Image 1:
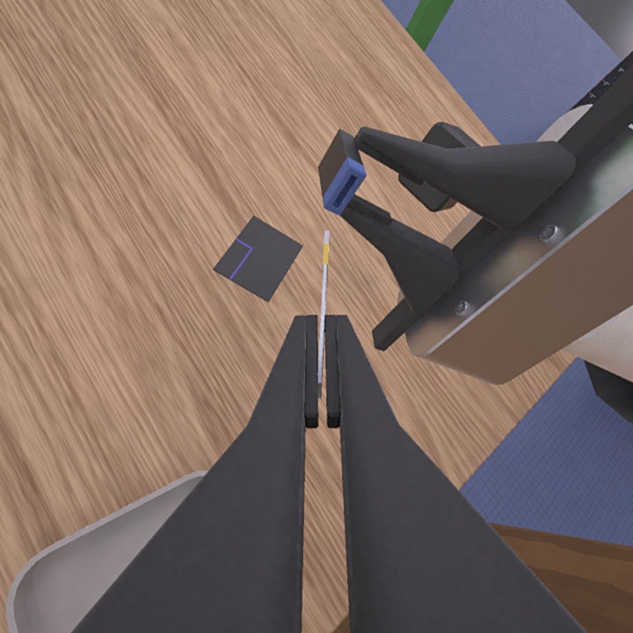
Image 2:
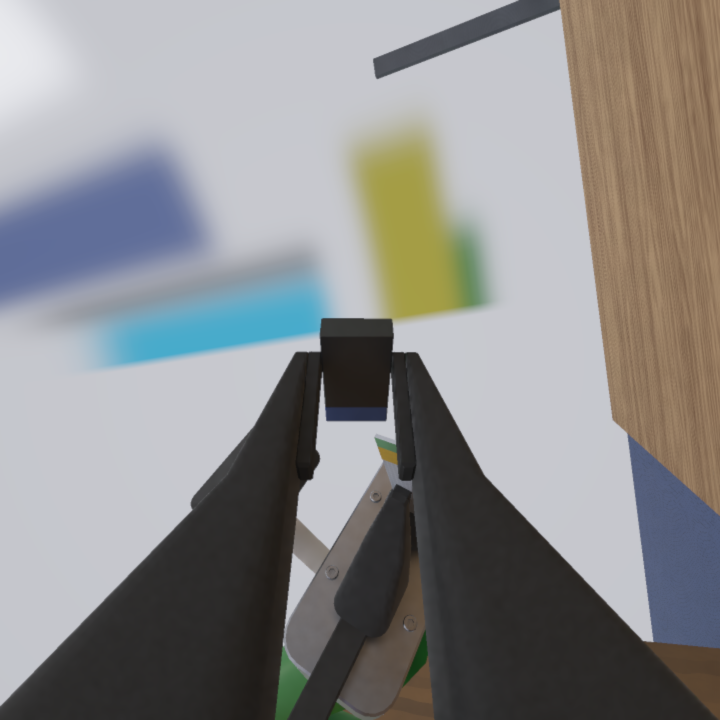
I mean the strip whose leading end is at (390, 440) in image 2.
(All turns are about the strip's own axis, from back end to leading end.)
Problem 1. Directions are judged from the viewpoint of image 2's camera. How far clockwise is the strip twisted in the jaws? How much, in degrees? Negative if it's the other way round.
0
